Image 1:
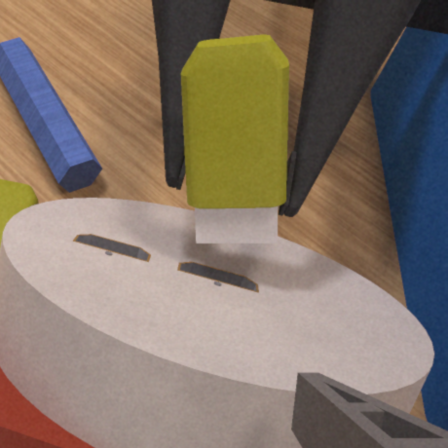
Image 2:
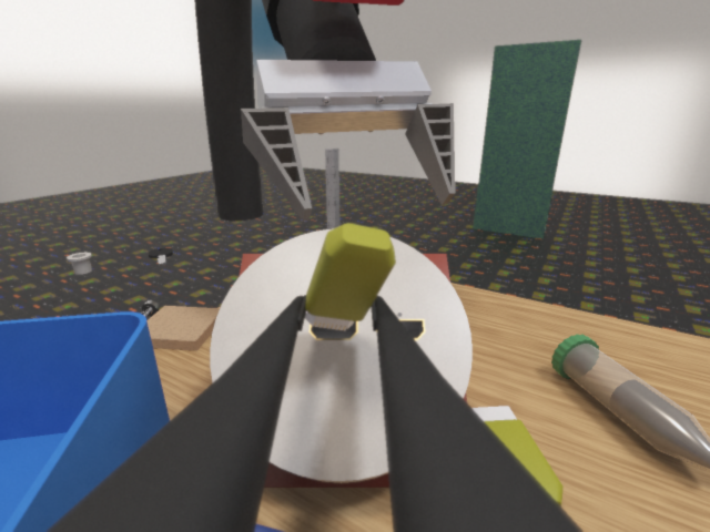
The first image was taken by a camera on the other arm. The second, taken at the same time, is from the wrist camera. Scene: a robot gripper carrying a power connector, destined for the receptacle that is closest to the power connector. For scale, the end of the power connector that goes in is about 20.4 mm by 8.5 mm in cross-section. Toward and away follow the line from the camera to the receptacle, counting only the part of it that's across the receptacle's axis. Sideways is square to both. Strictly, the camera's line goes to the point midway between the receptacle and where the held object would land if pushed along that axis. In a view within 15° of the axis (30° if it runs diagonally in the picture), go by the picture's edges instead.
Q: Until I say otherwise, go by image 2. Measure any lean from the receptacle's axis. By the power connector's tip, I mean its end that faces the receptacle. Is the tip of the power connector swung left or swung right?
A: It's swung left.
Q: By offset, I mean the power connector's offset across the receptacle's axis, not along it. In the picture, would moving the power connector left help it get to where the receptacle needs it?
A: No
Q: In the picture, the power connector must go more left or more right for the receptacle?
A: More right
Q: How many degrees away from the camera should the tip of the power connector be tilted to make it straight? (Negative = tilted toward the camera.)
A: 7°
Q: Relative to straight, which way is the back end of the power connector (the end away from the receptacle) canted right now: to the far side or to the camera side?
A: Far side
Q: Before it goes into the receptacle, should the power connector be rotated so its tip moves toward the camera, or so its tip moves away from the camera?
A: It should be rotated so its tip moves away from the camera.
